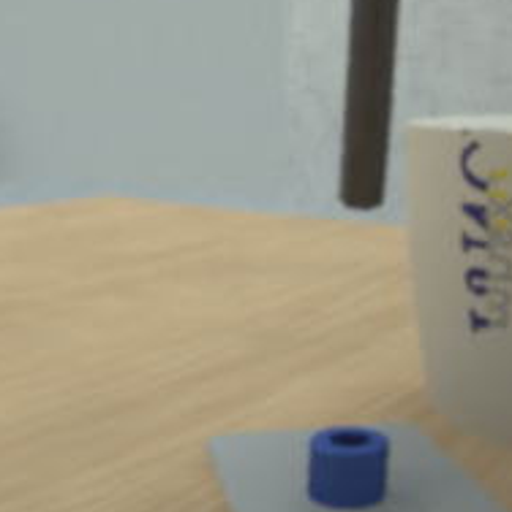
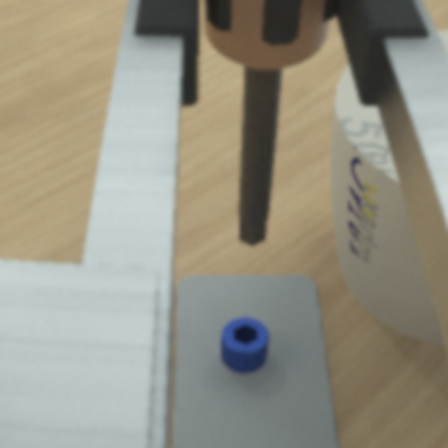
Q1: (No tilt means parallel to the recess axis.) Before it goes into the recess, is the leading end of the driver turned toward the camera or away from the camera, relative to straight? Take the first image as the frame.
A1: away

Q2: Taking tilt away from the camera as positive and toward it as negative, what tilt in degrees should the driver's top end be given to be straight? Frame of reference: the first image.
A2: +13°

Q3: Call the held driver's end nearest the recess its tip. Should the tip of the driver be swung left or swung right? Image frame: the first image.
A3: It should be swung right.

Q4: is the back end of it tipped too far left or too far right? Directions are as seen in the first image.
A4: right
